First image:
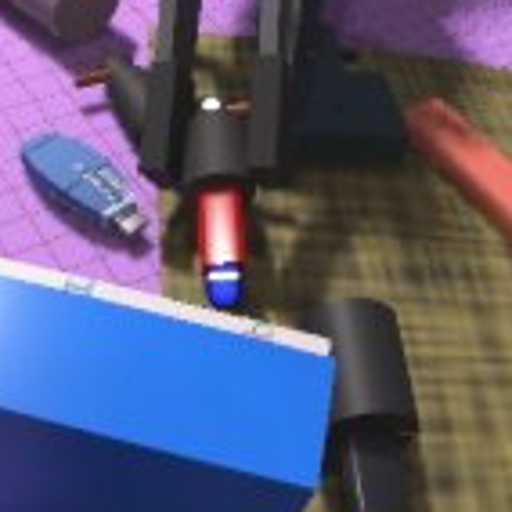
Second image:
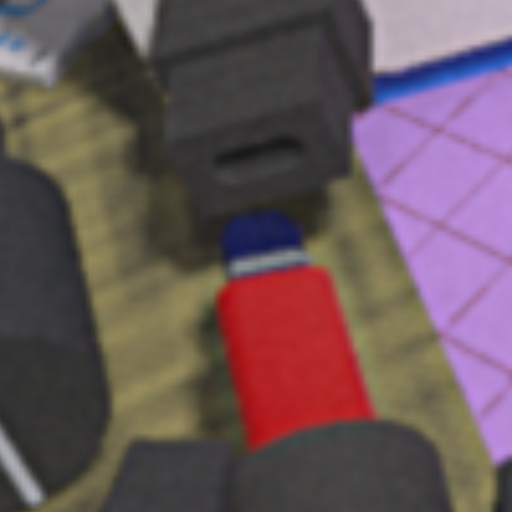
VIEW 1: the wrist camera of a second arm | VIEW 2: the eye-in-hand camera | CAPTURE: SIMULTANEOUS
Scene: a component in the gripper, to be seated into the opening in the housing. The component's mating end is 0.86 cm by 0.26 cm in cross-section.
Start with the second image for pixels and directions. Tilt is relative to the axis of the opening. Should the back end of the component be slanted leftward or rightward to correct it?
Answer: It should be slanted leftward.

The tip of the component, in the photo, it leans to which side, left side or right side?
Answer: left

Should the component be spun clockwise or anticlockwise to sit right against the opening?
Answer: anticlockwise

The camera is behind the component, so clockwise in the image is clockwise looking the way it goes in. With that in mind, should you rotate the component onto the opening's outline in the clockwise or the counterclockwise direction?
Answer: Rotate it in the counterclockwise direction.

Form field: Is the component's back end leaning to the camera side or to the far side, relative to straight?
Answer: The back end leans 6° to the camera side.

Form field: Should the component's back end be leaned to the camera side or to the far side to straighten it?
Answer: The back end should be leaned 6° to the far side.

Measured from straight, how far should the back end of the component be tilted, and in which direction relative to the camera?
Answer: 6°, away from the camera
